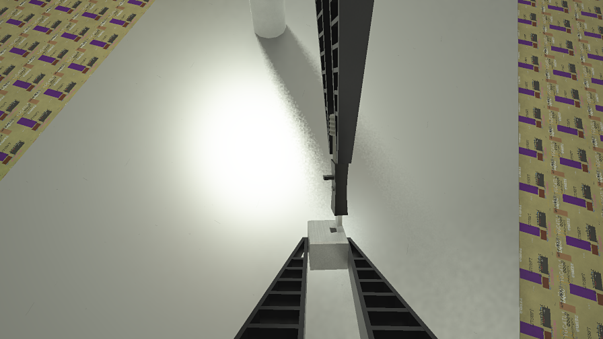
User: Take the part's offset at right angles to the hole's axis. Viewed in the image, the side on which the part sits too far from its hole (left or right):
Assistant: Right

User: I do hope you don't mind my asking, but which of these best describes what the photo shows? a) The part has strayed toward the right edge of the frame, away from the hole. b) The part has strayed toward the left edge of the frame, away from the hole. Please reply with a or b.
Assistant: a

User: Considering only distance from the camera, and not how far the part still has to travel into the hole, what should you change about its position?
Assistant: Move it closer to the camera
